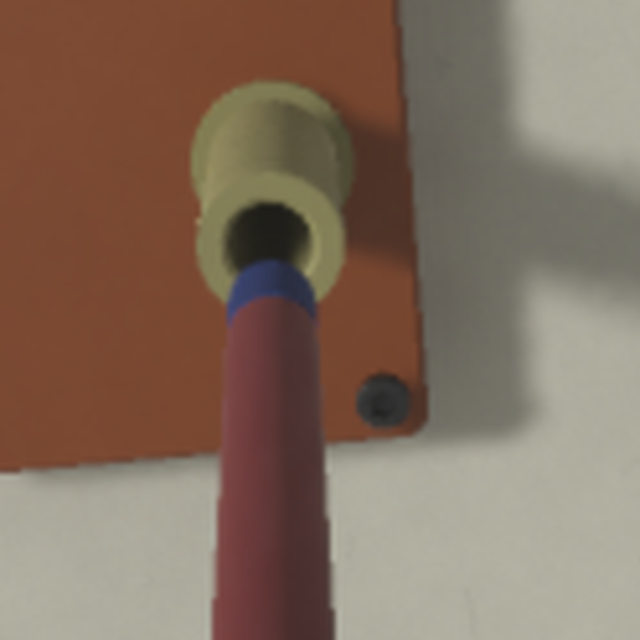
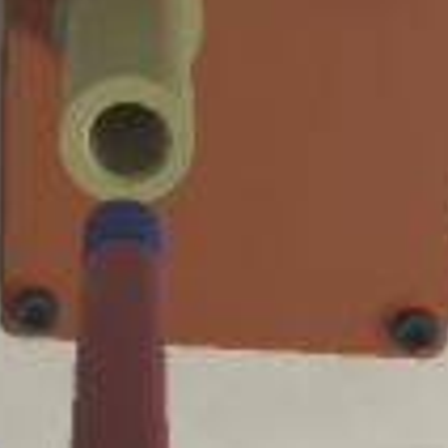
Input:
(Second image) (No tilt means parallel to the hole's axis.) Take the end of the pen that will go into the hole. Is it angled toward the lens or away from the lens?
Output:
Away from the lens
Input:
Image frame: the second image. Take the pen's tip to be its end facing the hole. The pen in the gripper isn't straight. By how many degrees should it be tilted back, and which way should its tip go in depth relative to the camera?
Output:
3°, tip toward the camera
